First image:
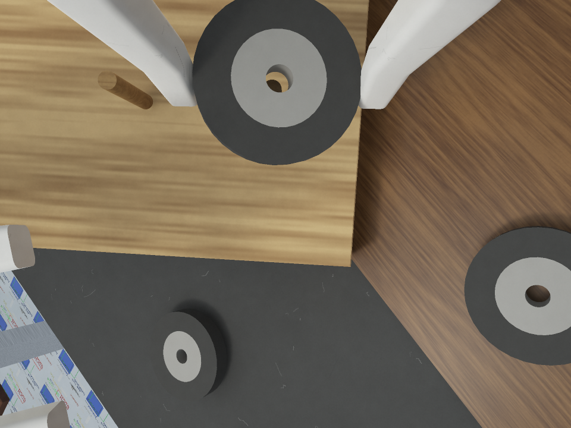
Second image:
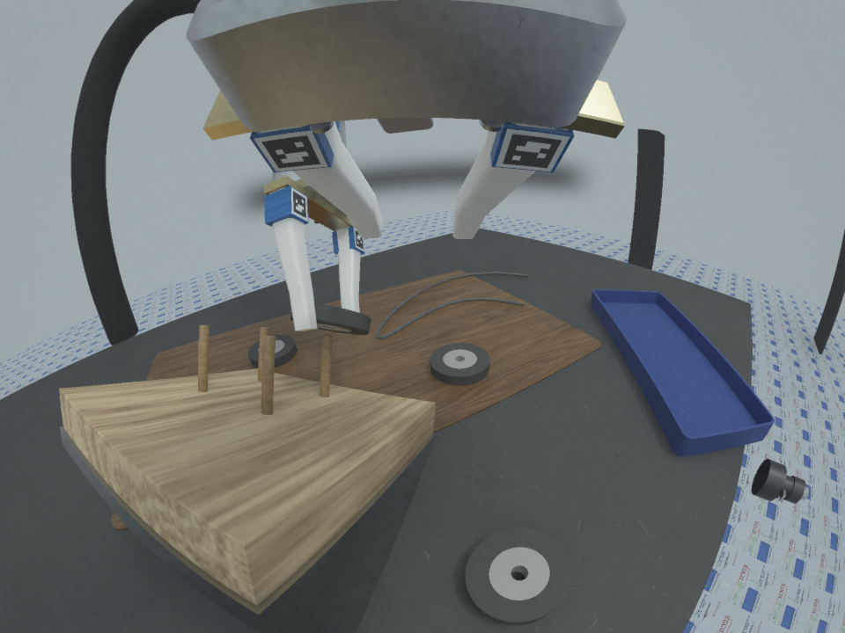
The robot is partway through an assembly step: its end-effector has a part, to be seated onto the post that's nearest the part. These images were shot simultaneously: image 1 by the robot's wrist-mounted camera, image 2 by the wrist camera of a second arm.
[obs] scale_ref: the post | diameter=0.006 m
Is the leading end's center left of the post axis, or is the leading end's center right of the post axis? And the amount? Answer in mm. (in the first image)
1.3 mm right

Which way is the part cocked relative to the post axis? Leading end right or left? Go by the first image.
left

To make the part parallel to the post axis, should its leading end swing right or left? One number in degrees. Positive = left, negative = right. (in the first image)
-9.3
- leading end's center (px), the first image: (275, 85)
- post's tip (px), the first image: (272, 89)
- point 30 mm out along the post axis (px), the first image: (266, 63)
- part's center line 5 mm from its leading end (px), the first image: (277, 81)
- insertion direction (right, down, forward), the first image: [0.02, -0.06, 1.00]
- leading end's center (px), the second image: (329, 327)
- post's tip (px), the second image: (328, 335)
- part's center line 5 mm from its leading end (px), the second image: (330, 319)
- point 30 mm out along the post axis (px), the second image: (332, 285)
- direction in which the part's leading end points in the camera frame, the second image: [-0.14, 0.98, -0.17]
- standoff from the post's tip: 4.8 mm
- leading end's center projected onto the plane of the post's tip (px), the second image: (328, 335)
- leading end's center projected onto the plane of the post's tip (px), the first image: (276, 88)

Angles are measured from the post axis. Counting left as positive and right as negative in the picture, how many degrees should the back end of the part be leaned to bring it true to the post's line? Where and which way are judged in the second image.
5.3°

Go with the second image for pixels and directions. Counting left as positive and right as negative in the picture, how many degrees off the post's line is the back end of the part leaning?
-5.3°

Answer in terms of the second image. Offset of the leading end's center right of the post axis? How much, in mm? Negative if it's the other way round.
0.4

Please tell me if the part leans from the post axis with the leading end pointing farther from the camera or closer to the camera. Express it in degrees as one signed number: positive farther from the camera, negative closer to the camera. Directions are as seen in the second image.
-7.8

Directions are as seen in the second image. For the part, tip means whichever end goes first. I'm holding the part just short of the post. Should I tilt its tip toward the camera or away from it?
Away from the camera.
